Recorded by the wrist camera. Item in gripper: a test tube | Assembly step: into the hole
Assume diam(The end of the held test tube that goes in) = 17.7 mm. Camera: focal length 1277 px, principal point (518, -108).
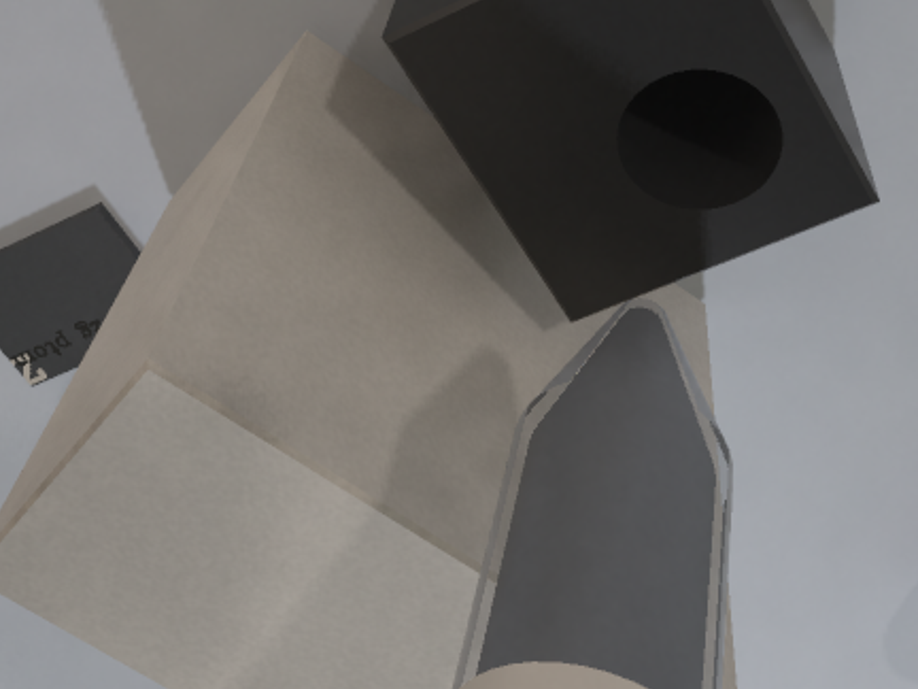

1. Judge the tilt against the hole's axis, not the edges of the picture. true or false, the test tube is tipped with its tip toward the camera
true

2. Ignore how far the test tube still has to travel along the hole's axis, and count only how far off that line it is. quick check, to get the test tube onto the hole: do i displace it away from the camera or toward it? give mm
away from the camera, 2.0 mm

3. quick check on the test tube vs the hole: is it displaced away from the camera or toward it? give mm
toward the camera, 2.0 mm

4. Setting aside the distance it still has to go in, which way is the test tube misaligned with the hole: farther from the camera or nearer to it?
Nearer

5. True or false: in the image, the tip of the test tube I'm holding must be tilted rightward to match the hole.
False

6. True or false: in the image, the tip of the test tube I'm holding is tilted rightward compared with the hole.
True

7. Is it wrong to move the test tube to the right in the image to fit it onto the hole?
No

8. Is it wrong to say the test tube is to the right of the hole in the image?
Yes

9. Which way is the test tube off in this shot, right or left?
It's off to the left.
